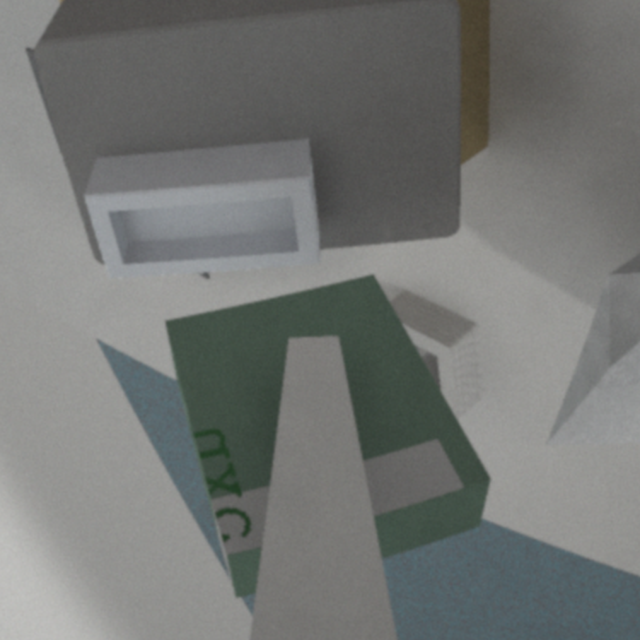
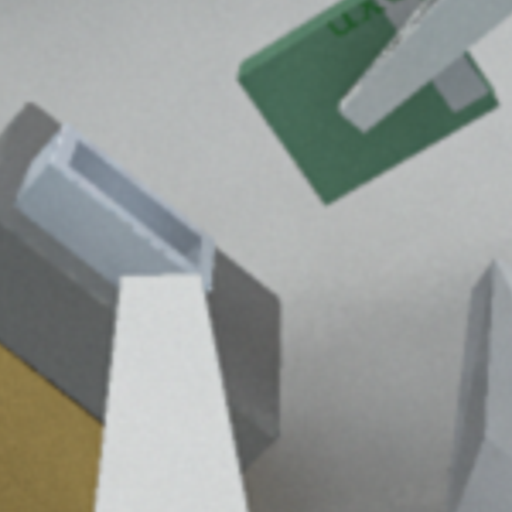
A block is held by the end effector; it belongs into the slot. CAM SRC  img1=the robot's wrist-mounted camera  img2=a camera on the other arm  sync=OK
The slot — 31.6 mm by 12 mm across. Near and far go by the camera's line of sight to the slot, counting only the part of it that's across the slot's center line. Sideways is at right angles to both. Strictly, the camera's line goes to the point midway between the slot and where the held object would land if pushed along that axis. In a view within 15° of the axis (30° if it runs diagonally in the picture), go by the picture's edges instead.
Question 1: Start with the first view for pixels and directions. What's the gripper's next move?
Swing the block's back end 15.6 degrees to the left and 3.2 degrees away from the viewer, pivoting on its leading end. Turn it 3.5 degrees anticlockwise, as seen from its back end. Shift the block 11.7 mm to the left and 7.1 mm away from the viewer. Then slide it straight in.
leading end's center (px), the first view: [273, 323]
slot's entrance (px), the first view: [203, 232]
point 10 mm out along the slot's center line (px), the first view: [199, 270]
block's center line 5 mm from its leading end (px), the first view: [282, 347]
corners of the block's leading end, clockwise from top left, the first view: [164, 319], [373, 273], [372, 324], [174, 370]
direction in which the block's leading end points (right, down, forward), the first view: [-0.27, -0.46, 0.84]
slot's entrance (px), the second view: [136, 202]
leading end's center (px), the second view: [281, 133]
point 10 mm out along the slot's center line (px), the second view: [169, 166]
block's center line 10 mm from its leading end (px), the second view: [325, 107]
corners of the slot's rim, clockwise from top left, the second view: [78, 139], [202, 237], [198, 268], [68, 165]
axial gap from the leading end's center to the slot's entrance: 27.8 mm
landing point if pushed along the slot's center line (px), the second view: [190, 231]
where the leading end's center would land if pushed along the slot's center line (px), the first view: [275, 204]
